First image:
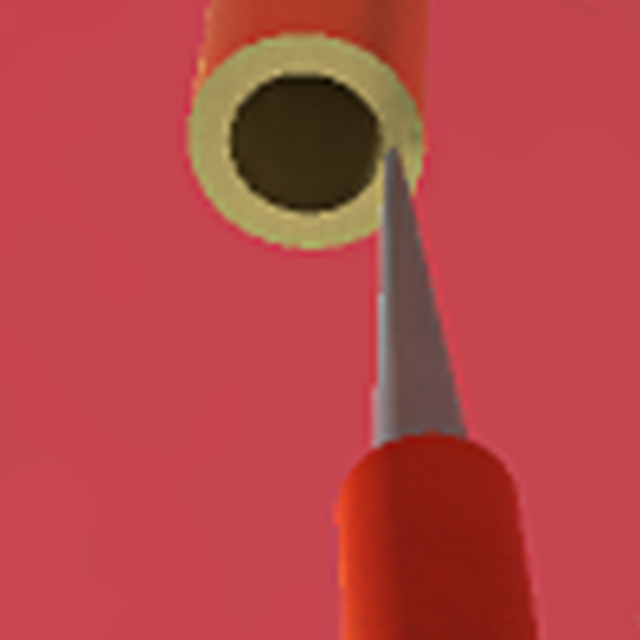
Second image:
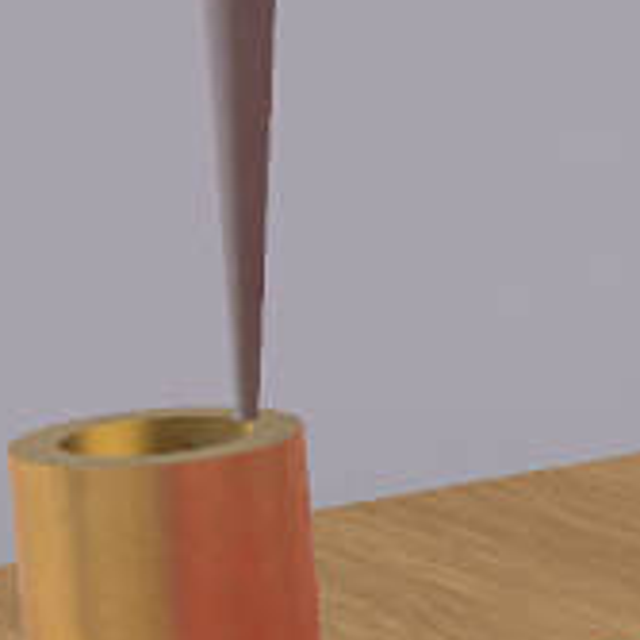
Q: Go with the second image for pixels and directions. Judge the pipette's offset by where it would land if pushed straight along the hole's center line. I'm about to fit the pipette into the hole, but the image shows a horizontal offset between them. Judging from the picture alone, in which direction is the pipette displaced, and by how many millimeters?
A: Right, 6.2 mm.

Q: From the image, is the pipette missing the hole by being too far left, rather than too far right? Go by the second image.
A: No

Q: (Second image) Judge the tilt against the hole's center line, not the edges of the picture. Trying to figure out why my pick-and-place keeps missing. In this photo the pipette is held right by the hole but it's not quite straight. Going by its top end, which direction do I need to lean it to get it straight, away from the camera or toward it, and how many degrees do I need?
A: Away from the camera, 2°

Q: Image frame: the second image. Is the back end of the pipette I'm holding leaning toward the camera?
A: Yes.

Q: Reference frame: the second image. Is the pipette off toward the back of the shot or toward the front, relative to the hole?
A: Toward the front

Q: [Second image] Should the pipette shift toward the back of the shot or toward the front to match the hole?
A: Toward the back

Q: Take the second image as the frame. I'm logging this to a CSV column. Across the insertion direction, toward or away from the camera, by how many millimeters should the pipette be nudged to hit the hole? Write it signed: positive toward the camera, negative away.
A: -4.1

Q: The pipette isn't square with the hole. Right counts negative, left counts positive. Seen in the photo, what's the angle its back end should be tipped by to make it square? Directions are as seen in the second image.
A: 4°

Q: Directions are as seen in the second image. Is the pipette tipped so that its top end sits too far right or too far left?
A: right
